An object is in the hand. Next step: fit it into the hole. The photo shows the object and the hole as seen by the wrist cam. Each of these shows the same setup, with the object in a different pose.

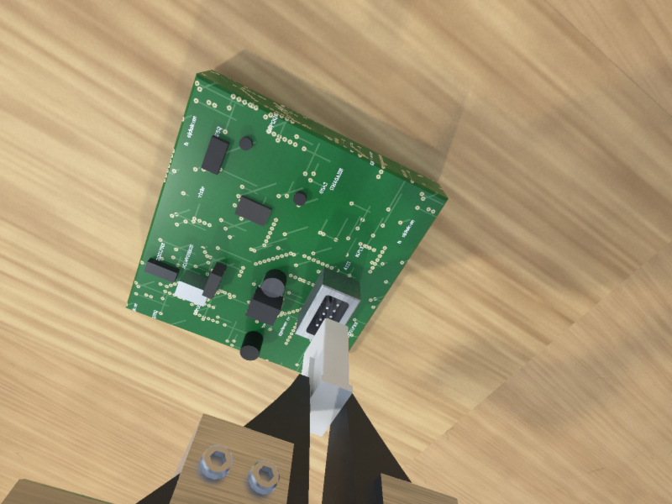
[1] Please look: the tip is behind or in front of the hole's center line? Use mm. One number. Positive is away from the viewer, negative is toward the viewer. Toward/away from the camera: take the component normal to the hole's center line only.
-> 0.0
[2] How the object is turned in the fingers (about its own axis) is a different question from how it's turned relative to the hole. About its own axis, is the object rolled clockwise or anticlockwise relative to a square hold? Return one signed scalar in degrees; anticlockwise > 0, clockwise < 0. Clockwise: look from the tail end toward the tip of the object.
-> 0
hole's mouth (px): (327, 318)
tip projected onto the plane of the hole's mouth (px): (327, 318)

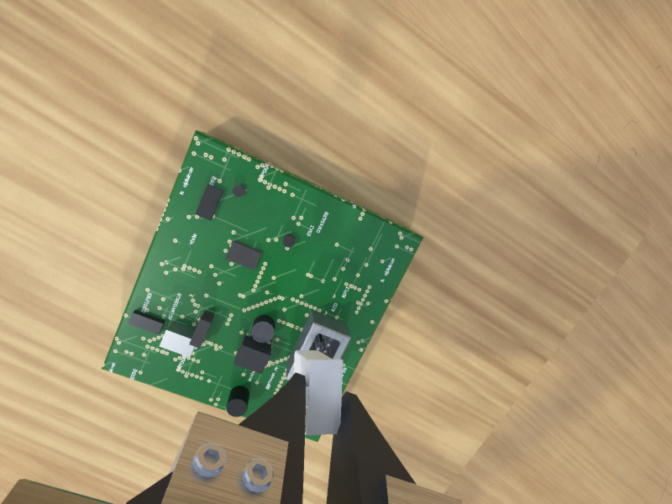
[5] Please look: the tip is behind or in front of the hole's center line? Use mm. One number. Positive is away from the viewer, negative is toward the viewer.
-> 0.6
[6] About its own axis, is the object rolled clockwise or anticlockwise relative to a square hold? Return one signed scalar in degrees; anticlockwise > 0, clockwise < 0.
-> 19
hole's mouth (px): (318, 359)
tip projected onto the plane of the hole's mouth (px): (305, 362)

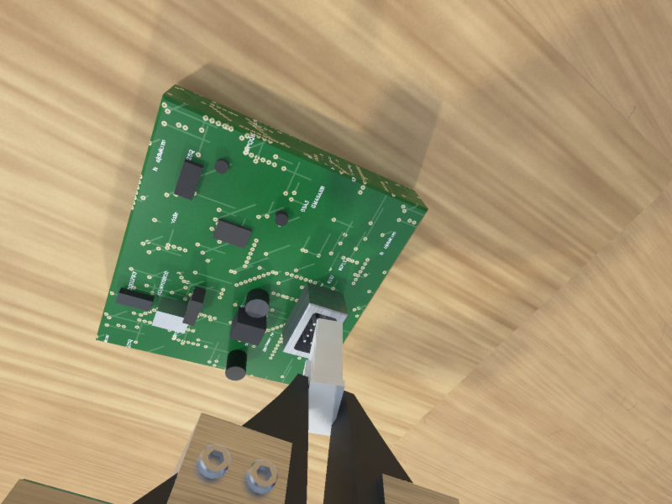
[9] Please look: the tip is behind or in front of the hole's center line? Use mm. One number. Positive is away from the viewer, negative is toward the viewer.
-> -4.6
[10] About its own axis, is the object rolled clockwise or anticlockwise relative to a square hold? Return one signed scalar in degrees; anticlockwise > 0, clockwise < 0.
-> 15
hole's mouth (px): (315, 334)
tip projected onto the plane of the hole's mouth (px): (322, 321)

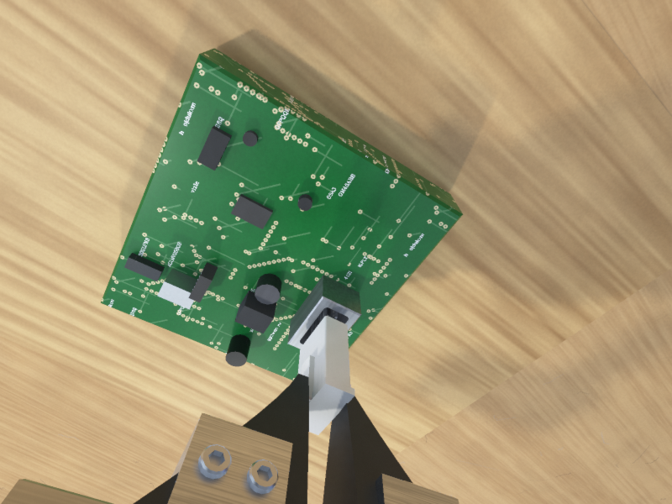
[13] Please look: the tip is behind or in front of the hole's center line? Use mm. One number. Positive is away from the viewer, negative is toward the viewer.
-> 0.0
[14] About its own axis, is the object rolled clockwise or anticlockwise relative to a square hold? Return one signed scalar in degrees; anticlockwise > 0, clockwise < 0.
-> -5
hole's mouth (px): (323, 330)
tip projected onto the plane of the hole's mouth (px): (323, 330)

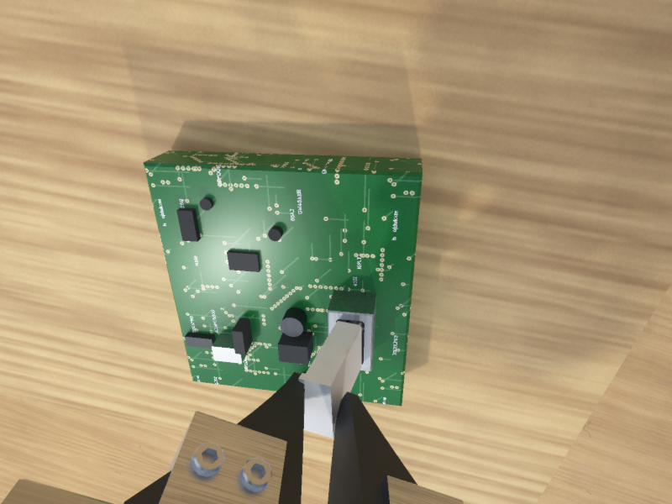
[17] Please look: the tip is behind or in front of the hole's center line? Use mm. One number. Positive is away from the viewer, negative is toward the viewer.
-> -0.2
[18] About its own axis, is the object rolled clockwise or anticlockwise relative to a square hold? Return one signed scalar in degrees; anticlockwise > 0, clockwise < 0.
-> 29
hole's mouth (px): (349, 342)
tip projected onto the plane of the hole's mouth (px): (349, 342)

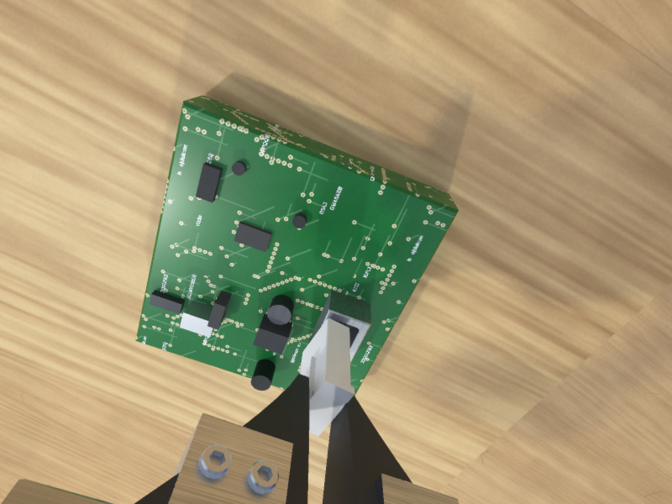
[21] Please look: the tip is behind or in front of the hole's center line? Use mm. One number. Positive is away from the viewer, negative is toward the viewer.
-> -2.2
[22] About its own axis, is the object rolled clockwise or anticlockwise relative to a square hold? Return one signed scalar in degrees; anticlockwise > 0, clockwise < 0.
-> -5
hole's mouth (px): (337, 344)
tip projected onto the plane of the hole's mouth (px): (326, 337)

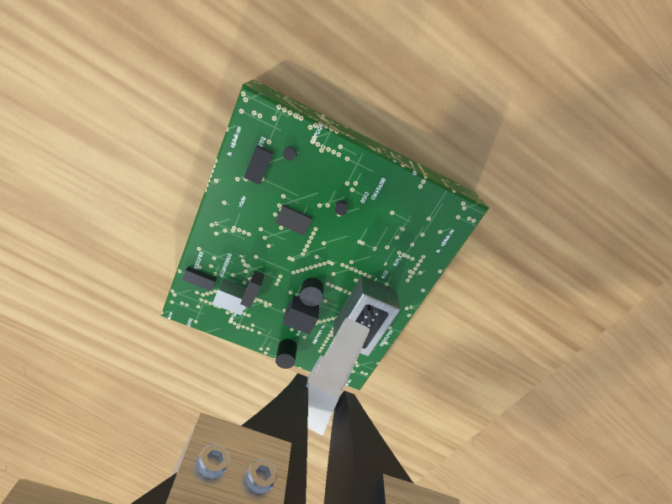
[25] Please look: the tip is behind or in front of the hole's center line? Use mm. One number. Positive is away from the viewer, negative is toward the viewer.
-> -4.2
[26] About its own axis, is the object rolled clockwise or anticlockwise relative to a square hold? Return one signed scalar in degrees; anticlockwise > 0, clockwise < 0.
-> 12
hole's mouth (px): (365, 327)
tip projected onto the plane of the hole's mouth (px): (350, 317)

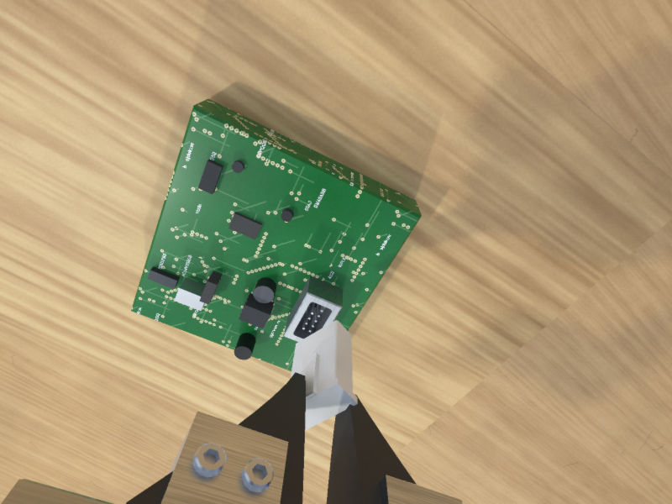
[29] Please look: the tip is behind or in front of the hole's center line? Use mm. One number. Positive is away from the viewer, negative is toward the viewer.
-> -10.7
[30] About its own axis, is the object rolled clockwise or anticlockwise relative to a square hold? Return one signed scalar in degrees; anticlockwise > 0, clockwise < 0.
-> -28
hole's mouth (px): (312, 322)
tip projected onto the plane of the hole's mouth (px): (326, 298)
